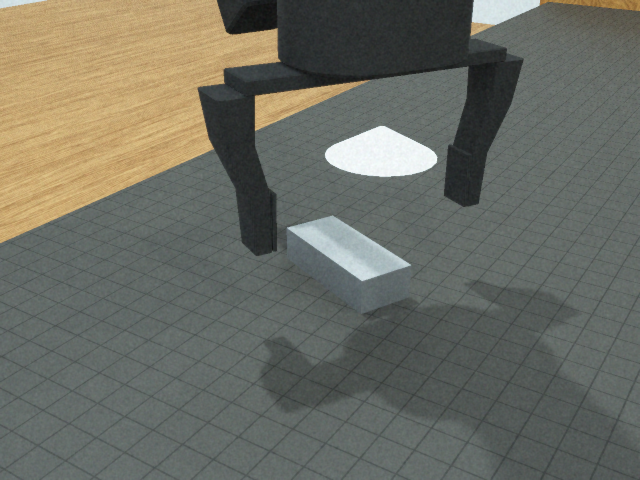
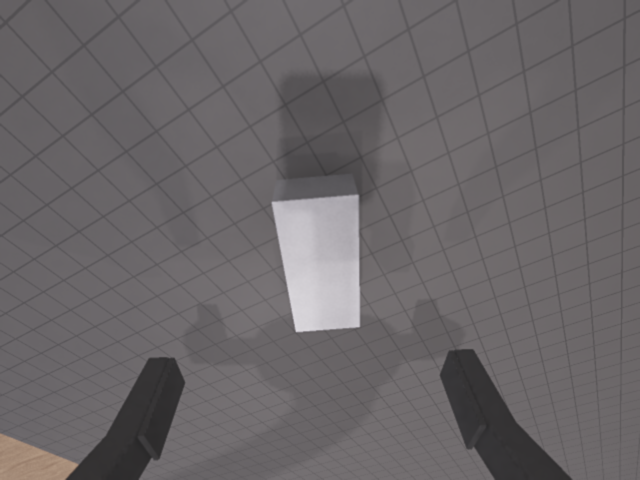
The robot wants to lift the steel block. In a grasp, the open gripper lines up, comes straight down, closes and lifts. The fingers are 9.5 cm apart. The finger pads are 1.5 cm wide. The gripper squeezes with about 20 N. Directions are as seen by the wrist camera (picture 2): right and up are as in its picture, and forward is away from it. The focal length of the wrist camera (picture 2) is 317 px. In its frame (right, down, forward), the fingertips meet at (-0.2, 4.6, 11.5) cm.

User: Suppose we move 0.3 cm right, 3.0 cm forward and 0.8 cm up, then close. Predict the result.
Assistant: It's held firmly, and lifts cleanly.

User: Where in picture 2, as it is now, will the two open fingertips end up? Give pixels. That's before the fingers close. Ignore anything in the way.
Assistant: (215, 324) and (423, 319)

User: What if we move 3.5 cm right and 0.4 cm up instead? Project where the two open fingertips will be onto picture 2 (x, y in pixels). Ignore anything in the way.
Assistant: (277, 359) and (538, 352)

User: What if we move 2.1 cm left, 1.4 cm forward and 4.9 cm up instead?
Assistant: (145, 234) and (379, 230)
